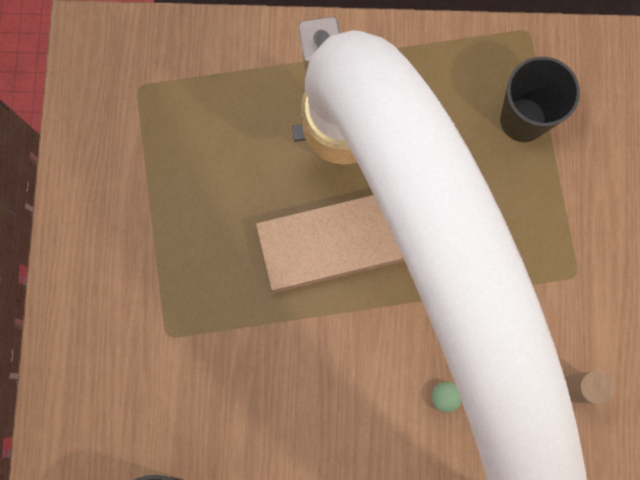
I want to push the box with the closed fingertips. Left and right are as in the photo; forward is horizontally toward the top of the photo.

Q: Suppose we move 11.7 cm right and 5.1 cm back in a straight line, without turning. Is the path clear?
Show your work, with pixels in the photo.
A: Path of the gripper's tip: (342, 159) to (456, 207)
Height above the table: 0.7 cm to 0.7 cm
Nothing is in the way.
Answer: Yes
